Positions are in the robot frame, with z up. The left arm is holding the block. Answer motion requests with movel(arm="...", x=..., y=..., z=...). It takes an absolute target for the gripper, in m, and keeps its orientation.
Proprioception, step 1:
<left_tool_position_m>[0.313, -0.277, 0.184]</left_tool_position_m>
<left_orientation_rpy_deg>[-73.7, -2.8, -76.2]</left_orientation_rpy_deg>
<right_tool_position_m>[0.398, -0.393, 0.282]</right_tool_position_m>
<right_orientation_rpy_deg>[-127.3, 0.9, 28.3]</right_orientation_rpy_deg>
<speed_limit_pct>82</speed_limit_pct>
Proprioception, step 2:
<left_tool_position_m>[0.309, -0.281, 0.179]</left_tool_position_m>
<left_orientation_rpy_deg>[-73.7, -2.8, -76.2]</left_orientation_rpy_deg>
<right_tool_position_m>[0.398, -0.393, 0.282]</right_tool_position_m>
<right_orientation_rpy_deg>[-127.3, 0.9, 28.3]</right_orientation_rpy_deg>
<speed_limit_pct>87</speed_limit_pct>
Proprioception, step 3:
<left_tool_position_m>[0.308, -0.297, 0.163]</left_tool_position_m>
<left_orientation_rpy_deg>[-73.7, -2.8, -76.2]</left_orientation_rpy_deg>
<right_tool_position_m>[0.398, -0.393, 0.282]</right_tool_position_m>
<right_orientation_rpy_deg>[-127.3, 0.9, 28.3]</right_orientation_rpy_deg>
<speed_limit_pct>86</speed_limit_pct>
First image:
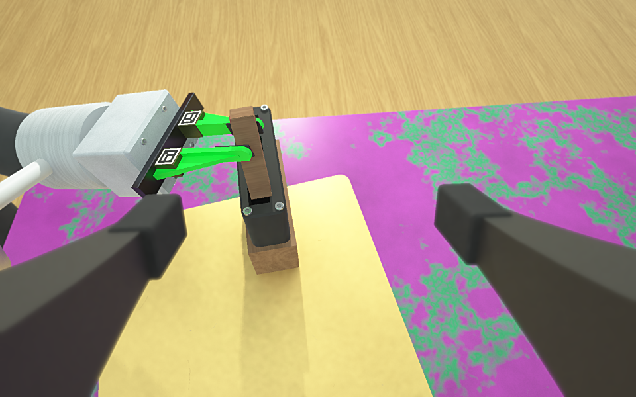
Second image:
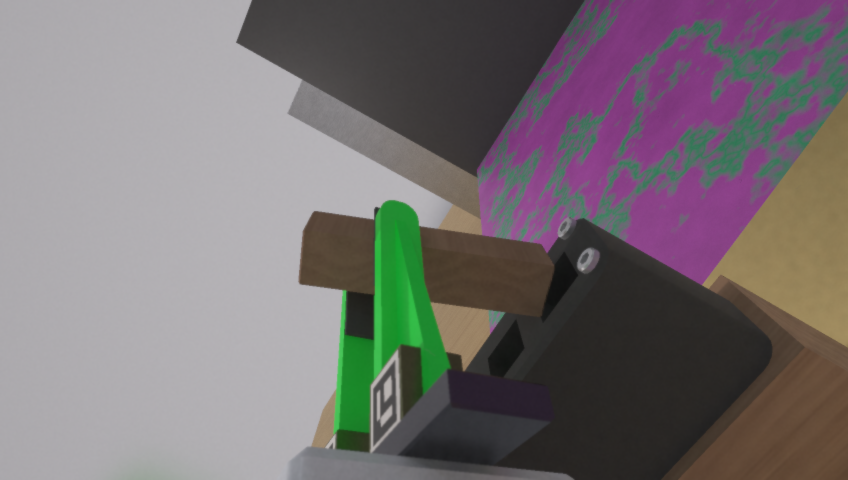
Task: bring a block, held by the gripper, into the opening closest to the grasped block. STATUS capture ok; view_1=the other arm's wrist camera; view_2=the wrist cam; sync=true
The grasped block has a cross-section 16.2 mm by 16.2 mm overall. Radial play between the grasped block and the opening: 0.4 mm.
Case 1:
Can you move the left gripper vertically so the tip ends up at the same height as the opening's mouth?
movel(arm="left", x=0.308, y=-0.297, z=0.160)

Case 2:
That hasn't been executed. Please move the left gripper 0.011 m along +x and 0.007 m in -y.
movel(arm="left", x=0.319, y=-0.304, z=0.163)
